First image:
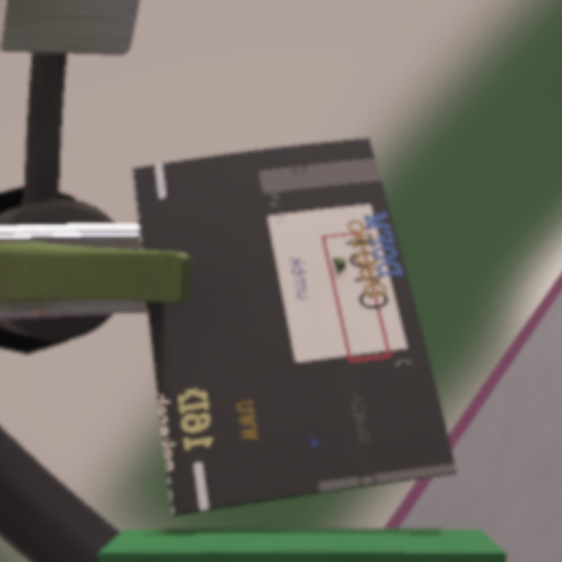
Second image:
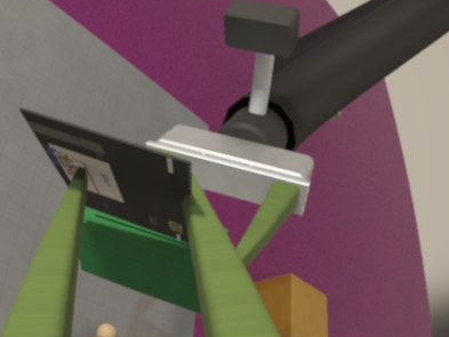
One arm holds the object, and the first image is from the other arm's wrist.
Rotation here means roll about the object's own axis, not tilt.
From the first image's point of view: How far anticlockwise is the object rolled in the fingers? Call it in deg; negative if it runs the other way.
24
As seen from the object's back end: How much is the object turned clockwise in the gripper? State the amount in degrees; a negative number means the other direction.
24
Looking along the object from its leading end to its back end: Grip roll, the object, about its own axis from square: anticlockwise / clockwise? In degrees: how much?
24° anticlockwise
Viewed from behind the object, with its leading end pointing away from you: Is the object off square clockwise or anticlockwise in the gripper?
clockwise
